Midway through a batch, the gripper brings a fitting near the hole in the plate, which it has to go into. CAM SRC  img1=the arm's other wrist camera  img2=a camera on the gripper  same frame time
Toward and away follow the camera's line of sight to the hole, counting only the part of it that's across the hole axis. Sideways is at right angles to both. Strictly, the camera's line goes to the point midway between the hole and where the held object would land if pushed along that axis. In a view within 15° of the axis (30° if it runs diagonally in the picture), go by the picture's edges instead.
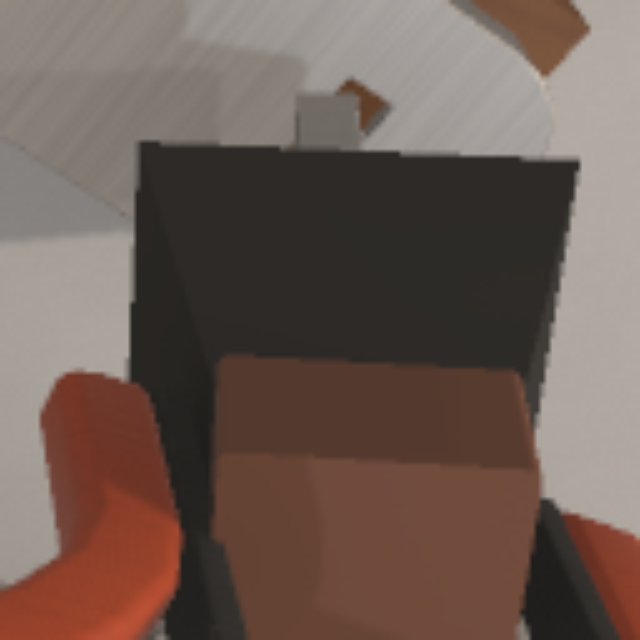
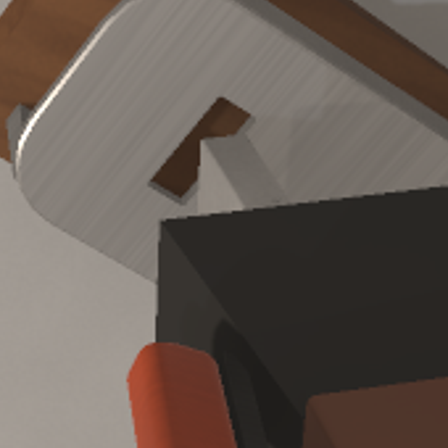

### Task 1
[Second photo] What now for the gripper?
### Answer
Swing the fitting's tail end 7° to the left and 3° toward the viewer, pivoting on its tip. Turn it 36° clockwise, as seen from its tail end. Shift the fitting 0.8 mm to the left and 2.1 mm toward the viewer. Then guide it straight in.
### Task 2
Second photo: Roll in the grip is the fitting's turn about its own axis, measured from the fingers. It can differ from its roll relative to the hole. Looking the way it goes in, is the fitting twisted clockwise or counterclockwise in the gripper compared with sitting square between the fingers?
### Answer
It's twisted counterclockwise in the gripper.
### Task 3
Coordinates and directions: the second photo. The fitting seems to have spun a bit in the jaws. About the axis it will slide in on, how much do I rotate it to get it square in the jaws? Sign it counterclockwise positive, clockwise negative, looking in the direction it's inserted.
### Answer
-22°
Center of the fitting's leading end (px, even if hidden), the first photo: (320, 157)
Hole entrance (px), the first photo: (323, 146)
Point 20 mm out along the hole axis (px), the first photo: (362, 247)
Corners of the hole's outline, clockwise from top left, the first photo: (350, 76), (395, 107), (298, 214), (253, 185)
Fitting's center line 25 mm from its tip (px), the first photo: (332, 289)
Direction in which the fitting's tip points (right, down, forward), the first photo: [0.14, -0.51, 0.85]
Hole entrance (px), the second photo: (201, 152)
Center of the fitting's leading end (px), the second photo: (219, 186)
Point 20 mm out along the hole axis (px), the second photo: (228, 237)
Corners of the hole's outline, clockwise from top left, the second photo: (220, 95), (258, 118), (183, 207), (146, 184)
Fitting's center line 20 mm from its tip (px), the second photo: (273, 276)
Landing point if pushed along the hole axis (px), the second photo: (212, 164)
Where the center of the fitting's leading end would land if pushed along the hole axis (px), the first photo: (311, 131)
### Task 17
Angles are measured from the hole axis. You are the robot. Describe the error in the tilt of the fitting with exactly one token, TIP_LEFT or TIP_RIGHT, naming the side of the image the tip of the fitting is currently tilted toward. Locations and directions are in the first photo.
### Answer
TIP_RIGHT
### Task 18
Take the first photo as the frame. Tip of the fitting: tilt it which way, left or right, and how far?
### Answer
7° to the left
